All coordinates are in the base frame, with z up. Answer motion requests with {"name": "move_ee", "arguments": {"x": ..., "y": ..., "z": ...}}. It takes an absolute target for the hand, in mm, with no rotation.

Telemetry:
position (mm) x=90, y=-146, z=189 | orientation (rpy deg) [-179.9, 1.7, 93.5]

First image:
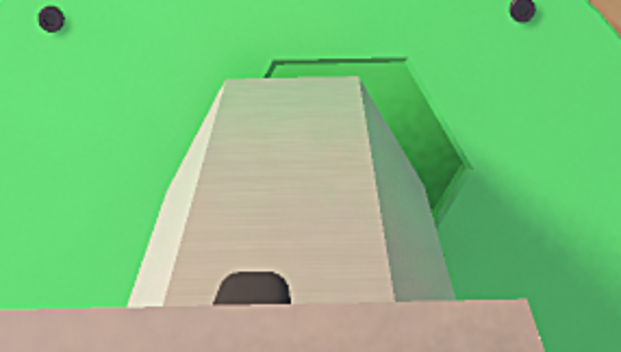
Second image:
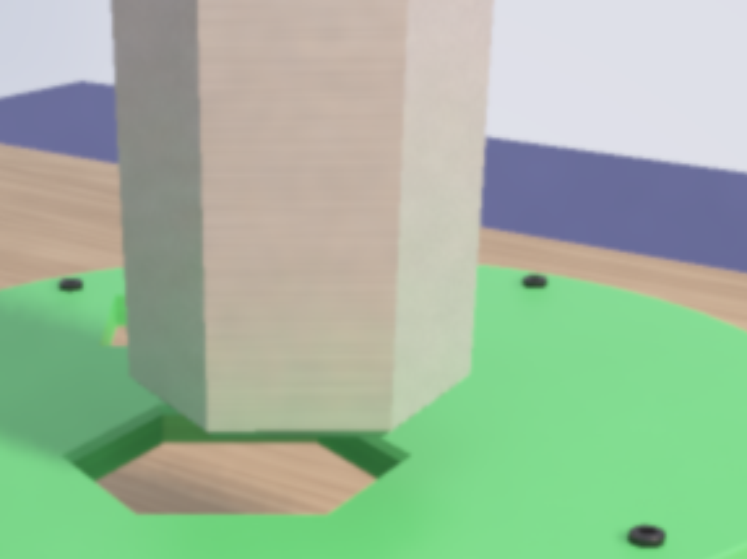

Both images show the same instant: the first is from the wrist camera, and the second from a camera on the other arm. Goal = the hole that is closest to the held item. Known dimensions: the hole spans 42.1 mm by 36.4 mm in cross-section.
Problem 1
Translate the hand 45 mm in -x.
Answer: {"name": "move_ee", "arguments": {"x": 45, "y": -146, "z": 189}}
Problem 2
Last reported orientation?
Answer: [-179.9, 1.7, 93.5]
